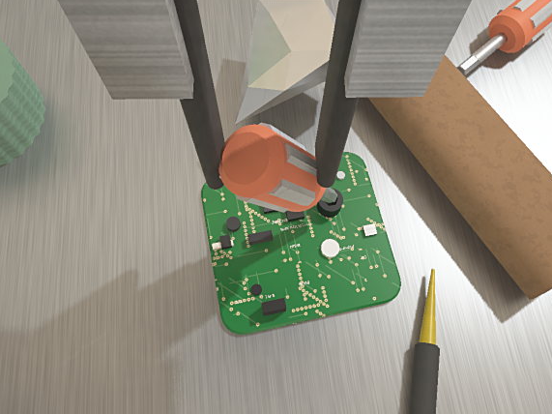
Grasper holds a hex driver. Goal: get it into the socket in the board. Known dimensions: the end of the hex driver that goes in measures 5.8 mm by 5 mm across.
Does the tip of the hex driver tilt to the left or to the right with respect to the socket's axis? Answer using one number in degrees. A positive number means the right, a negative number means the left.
21
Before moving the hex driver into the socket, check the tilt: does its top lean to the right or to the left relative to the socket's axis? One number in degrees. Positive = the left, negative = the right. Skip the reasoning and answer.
21
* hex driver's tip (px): (331, 196)
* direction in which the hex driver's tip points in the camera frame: [0.40, 0.17, 0.90]
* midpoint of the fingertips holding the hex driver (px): (270, 165)
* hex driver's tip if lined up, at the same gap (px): (333, 191)
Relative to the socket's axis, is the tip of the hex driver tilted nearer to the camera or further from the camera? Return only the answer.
further
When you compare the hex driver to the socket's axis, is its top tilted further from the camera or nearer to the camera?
nearer
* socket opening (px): (330, 199)
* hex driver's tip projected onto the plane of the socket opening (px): (328, 204)
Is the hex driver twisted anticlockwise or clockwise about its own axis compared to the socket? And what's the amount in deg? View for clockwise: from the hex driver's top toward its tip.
clockwise, 11 degrees
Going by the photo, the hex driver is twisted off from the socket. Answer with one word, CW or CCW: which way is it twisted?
CW
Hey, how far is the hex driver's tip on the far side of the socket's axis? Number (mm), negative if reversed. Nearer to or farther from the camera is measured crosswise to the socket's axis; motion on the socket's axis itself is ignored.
-2.3
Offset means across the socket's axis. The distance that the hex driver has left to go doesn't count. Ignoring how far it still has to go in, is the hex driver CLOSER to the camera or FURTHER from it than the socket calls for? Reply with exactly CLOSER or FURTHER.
CLOSER
